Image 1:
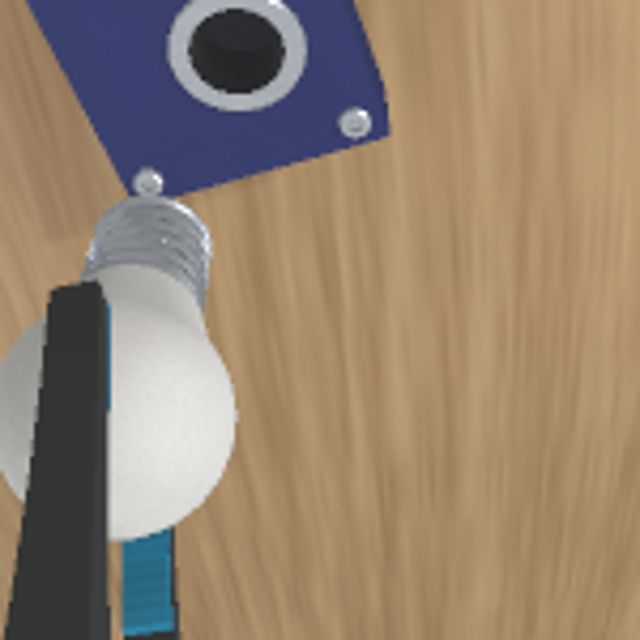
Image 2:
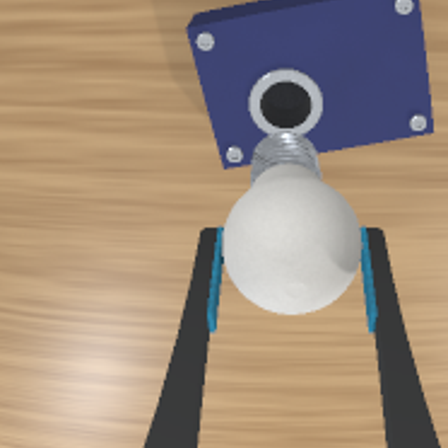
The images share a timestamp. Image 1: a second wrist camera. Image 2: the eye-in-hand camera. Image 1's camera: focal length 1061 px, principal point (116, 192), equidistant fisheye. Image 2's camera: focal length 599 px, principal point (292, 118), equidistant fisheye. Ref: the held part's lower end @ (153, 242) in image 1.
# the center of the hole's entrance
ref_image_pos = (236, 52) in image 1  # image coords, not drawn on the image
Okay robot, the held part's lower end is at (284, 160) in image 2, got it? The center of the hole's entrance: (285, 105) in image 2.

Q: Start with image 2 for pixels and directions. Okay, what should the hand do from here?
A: Swing the held part's rear end 3.2° left, pivoting on its leading end. Shift the held part 8.7 mm away from the camera. Then slide it straight in.
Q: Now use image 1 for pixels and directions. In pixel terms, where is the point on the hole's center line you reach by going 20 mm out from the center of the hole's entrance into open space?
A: (230, 109)
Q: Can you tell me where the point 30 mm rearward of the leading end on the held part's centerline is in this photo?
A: (119, 387)
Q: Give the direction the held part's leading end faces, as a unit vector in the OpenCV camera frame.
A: [0.16, -0.53, 0.83]
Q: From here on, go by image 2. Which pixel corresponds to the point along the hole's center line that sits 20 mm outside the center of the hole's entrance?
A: (285, 131)
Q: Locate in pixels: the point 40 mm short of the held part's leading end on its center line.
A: (293, 259)
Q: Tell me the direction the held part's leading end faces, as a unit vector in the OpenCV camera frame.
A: [-0.06, -0.42, 0.90]
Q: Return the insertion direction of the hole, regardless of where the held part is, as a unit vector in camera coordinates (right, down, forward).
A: [0.00, -0.42, 0.91]
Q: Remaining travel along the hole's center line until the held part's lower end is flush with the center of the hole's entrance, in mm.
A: 54.1 mm
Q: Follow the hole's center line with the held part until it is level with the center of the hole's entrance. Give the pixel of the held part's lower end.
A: (286, 81)
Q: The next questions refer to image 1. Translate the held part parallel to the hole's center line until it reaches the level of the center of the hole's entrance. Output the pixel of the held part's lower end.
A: (189, 58)
